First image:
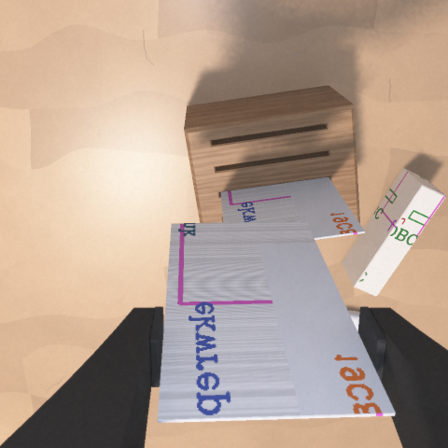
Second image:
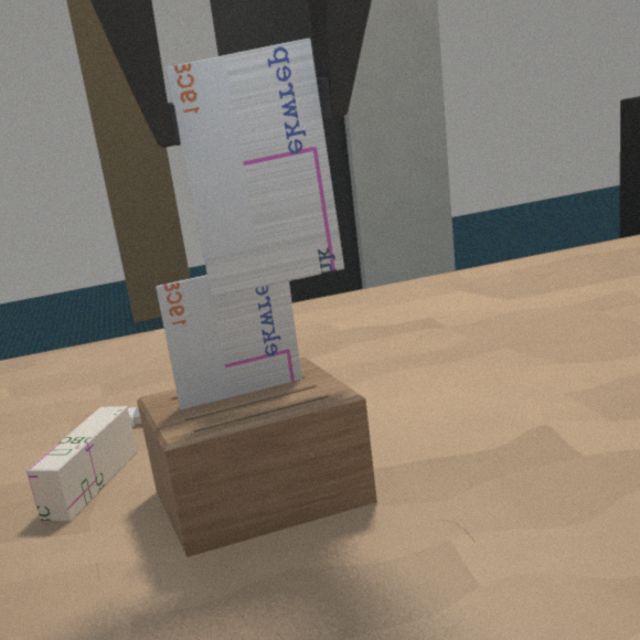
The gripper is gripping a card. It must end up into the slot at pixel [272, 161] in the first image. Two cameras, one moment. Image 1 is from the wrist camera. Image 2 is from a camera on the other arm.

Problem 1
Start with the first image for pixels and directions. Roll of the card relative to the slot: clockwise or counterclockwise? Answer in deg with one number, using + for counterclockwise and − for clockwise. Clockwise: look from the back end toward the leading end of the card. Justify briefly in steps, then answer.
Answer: Across its leading end, its midline runs from (174, 224) to (302, 222)
Matched to the slot, that would run from (175, 232) to (302, 213)
So it's rolled about 9° clockwise
Answer: -9
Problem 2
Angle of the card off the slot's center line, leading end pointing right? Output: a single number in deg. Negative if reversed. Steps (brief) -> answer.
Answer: Leading end at (239, 223)
50 mm back along its center line: (255, 308)
If it were straight, that would be at (251, 304)
The difference has a component of 2.6 px right
At about 3.35 px/mm, that's 2.6 / 3.35 = 0.8 mm
Its back end leans asin(0.8 / 50) = 1° that way, so its leading end points left
Answer: -1
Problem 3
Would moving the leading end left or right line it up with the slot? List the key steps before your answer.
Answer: Leading end at (239, 223), slot at (272, 161)
Gap along the axis ≈ 43.8 mm
Pushed straight in, it lands at (232, 180)
Its miss has a component of 43.4 px left
Scale that way ≈ 2.06 px/mm
Offset = 43.4 / 2.06 = 21.1 mm
Answer: right
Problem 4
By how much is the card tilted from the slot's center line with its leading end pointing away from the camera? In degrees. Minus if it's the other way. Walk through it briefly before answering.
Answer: If it were straight, the card would be seen about 29° from end-on
It's seen about 31° from end-on
Its back end leans 31 - 29 = 2° away from the camera, so its leading end points towards the camera
Answer: -2
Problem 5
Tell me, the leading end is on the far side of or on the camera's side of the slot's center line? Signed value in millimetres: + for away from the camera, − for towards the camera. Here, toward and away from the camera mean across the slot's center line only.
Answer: +3.9
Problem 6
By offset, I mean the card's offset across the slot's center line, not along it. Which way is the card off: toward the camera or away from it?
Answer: Away from the camera, 3.9 mm.
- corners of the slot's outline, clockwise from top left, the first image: (215, 167), (329, 151), (329, 155), (215, 172)
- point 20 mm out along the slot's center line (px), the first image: (278, 177)
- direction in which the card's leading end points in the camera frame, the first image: [-0.03, -0.33, 0.94]
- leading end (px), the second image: (278, 283)
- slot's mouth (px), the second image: (251, 402)
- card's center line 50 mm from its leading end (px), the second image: (255, 154)
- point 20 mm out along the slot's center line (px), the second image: (243, 355)
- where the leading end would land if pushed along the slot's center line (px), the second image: (293, 385)
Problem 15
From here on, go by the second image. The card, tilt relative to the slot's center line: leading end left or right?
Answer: right
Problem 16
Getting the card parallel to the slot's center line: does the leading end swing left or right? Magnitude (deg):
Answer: left, 2°
